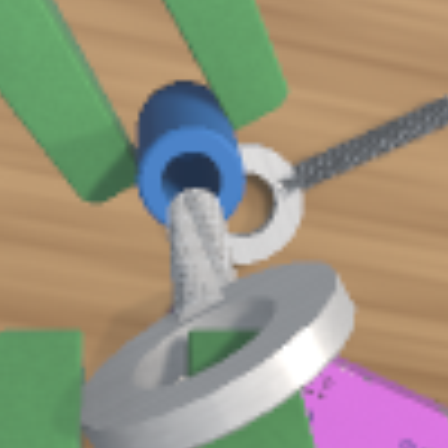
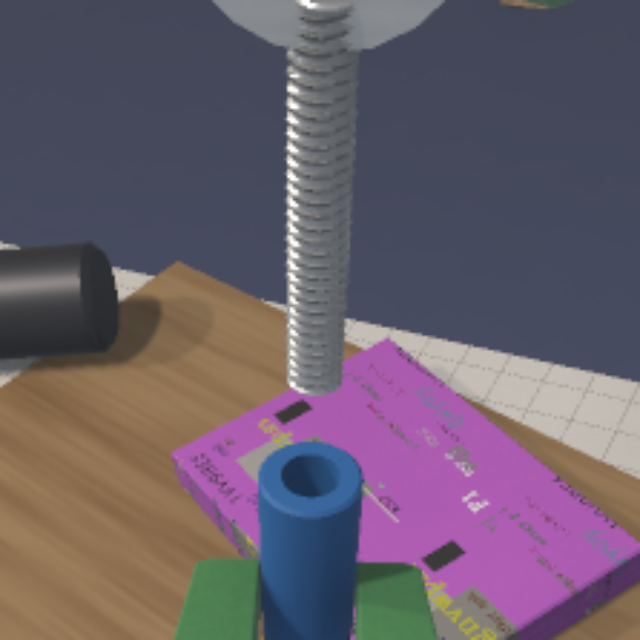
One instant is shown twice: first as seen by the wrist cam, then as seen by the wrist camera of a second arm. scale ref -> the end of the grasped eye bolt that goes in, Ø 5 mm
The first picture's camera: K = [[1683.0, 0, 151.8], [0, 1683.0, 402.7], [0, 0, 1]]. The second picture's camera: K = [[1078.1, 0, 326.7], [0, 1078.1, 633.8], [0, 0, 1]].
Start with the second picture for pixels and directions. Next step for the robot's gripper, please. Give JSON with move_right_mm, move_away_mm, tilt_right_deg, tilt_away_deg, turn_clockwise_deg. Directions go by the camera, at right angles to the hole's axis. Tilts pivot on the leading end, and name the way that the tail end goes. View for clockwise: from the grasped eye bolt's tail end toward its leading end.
{"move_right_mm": -0.1, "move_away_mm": -0.2, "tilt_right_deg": 0, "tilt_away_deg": 0, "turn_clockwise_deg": 0}
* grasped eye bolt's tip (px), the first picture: (195, 214)
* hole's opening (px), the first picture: (191, 181)
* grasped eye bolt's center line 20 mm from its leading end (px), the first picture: (203, 281)
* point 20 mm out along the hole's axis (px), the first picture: (198, 238)
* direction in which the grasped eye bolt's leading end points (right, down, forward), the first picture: [-0.01, -0.36, 0.93]
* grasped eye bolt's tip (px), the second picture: (314, 379)
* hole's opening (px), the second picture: (310, 475)
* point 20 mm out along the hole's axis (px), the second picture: (315, 299)
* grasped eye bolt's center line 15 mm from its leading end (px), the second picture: (318, 223)
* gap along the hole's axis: 1.2 cm
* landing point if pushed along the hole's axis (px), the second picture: (312, 474)
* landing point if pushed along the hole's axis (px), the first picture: (191, 183)
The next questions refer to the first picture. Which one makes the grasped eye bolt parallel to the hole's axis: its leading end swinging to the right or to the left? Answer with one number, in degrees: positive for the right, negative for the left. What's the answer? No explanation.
0
